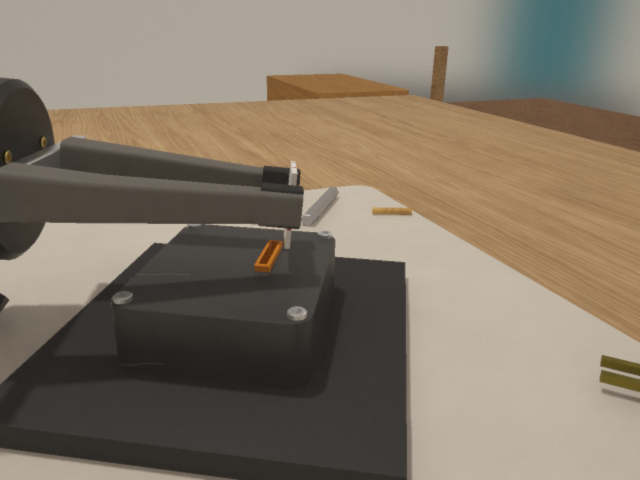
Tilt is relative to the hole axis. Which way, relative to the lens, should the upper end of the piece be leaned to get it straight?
Toward the lens
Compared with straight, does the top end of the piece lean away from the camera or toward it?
away
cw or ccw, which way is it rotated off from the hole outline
ccw
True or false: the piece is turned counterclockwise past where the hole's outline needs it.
True
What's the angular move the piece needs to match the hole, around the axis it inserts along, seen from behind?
12 degrees clockwise
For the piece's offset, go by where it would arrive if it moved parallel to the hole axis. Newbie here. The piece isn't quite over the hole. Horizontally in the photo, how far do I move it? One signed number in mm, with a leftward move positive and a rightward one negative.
+7.6 mm
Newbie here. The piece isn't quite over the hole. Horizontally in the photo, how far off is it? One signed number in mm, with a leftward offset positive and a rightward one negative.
-7.6 mm
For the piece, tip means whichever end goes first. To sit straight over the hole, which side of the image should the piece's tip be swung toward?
Right
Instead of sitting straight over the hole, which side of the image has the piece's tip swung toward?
Left
